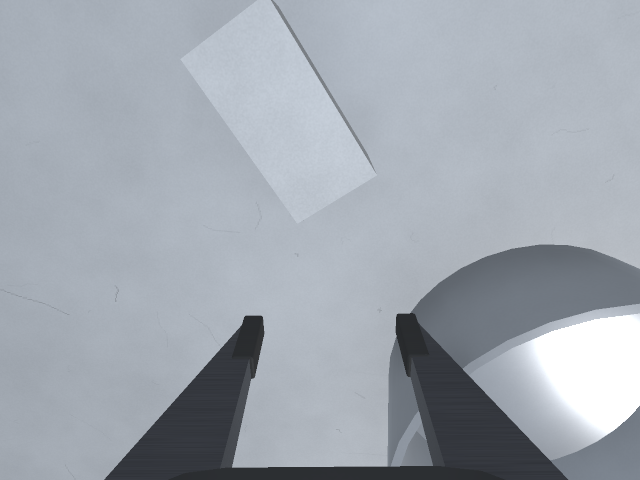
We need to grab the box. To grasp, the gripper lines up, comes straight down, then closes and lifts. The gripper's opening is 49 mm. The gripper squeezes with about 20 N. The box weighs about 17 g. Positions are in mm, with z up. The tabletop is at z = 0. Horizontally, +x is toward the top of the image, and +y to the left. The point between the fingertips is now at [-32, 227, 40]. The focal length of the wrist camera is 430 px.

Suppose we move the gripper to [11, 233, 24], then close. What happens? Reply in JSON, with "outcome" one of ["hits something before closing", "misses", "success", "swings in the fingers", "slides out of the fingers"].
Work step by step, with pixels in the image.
Open fingertips: [246, 201] and [380, 199]
Their height above the table: 24 mm
Way in: clear.
The fingers overlap it by 10 mm from their tips.
They meet a corner or a slope.
That's too steep for friction to hold.
Answer: {"outcome": "slides out of the fingers"}

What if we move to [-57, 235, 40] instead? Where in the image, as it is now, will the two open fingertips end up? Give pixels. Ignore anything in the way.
[245, 378] and [369, 376]

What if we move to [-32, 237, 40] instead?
[237, 324] and [369, 322]

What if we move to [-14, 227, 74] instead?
[244, 337] and [418, 335]
